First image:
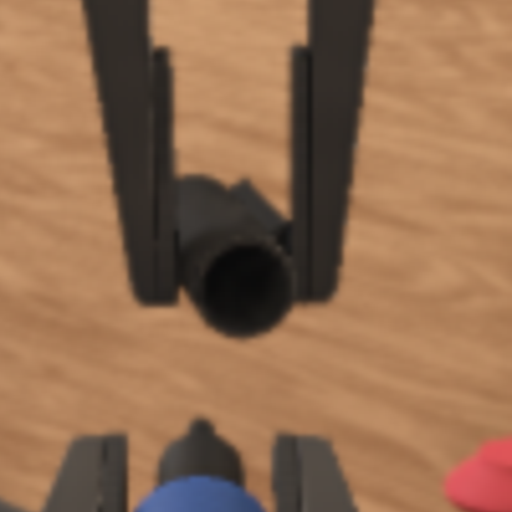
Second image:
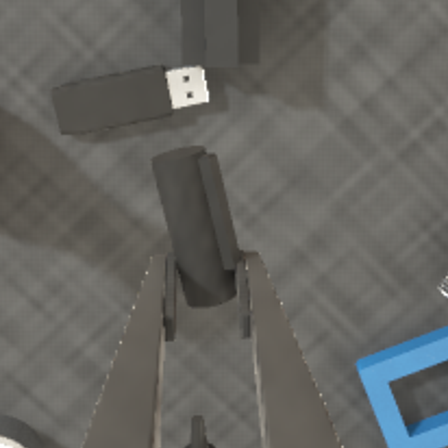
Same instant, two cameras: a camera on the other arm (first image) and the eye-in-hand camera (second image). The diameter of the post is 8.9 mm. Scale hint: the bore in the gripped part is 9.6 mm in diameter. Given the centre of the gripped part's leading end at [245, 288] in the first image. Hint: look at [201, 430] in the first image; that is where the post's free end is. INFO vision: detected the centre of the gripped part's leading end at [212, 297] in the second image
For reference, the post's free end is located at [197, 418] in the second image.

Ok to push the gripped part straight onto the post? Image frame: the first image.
No. Swing the gripped part's rear end 11° to the right and 7° nearer to the camera, pivoting on its leading end. Move the gripped part 4.6 mm to the left and 2.1 mm further from the camera. Then slide it straight on.
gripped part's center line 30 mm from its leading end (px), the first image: [196, 224]
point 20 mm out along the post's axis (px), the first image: [202, 346]
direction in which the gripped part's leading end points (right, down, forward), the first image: [0.18, 0.29, -0.94]
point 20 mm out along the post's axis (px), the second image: [193, 339]
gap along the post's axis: 30.8 mm
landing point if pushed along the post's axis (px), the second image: [218, 422]
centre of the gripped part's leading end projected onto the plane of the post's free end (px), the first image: [250, 409]
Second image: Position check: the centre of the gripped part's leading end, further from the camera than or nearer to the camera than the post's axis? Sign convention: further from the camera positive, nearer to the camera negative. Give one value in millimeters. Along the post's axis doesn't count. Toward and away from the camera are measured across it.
-2.1
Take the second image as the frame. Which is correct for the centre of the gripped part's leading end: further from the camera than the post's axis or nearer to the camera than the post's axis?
nearer
